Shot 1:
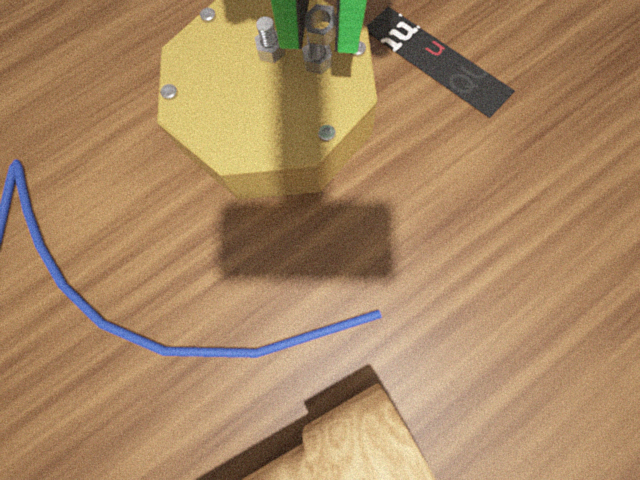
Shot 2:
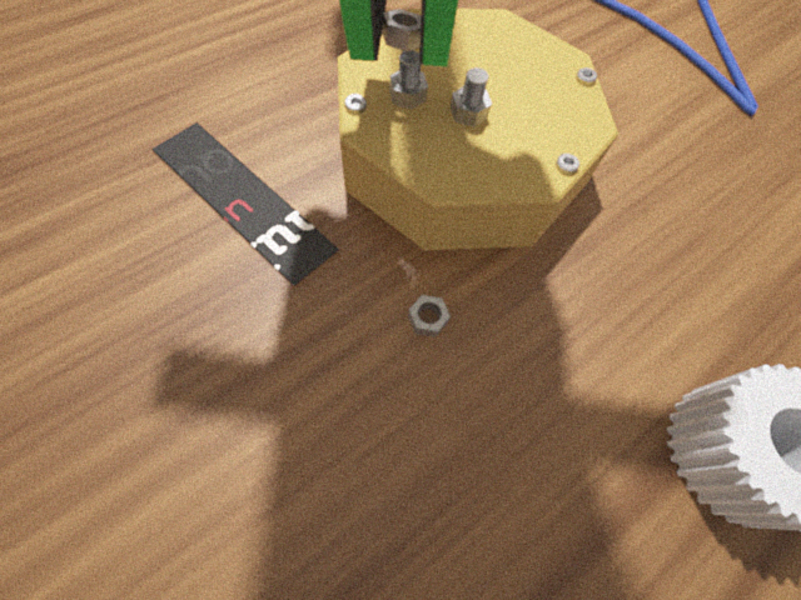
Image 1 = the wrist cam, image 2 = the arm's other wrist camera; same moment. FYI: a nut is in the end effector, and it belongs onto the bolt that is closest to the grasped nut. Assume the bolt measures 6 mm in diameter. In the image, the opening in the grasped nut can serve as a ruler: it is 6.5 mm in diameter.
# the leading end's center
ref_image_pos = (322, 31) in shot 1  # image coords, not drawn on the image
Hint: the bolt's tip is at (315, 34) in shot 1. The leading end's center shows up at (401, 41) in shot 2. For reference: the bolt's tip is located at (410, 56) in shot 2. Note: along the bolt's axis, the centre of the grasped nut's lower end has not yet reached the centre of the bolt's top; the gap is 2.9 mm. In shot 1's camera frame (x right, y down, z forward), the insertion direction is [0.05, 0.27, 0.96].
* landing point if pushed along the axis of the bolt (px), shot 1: (323, 38)
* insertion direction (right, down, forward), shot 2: [-0.05, 0.42, 0.91]
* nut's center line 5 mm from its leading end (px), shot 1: (320, 19)

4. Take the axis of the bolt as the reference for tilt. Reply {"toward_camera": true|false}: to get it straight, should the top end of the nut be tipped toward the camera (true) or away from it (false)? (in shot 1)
{"toward_camera": false}

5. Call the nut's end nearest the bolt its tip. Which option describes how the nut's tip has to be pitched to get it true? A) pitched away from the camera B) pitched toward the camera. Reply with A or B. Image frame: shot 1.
B

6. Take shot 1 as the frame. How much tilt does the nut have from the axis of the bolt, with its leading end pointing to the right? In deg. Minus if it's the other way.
6

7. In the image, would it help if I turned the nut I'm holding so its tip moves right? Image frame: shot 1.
No
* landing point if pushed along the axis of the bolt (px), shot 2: (401, 51)

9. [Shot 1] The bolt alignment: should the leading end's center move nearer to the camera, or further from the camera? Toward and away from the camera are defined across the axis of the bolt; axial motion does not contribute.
further

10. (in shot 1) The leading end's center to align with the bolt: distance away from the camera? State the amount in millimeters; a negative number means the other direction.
1.9

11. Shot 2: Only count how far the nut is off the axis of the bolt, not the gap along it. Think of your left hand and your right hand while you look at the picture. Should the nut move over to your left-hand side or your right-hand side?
It should move over to the right-hand side.

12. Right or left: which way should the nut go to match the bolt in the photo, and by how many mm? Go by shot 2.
Right, 2.6 mm
